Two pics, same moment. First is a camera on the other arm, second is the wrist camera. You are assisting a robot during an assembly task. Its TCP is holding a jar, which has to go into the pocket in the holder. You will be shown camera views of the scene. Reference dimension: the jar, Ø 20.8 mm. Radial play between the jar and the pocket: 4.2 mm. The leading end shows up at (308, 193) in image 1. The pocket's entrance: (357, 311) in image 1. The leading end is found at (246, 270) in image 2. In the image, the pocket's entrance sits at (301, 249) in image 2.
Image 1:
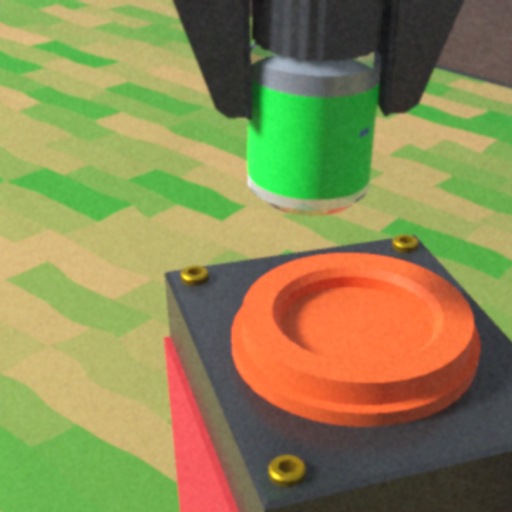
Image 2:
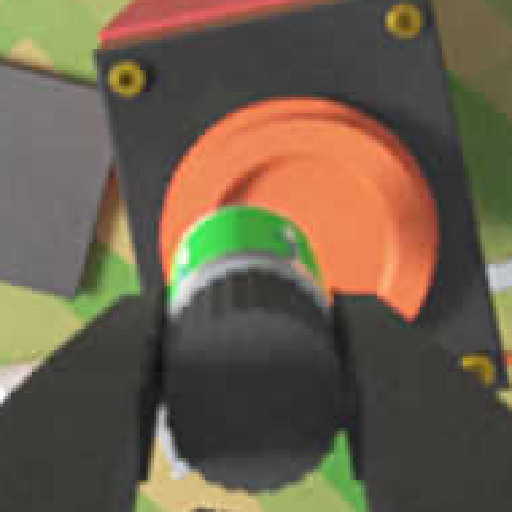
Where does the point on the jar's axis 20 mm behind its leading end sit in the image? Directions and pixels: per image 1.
(313, 77)

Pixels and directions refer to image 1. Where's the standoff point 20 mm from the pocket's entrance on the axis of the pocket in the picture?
(365, 214)

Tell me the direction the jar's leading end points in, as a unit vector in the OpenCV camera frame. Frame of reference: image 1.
[-0.06, 0.78, 0.62]

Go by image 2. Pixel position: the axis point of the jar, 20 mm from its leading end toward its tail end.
(250, 330)

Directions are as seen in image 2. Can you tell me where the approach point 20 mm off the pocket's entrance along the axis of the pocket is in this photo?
(310, 297)

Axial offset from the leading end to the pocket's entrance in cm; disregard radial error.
2.19 cm

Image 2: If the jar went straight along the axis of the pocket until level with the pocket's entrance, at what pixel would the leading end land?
(245, 221)

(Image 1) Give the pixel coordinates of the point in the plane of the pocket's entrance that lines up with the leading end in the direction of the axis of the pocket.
(304, 299)

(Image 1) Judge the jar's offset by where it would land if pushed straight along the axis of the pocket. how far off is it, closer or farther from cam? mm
farther, 2.8 mm

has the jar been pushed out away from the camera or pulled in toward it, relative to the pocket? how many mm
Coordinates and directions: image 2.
pulled in toward the camera, 5.6 mm
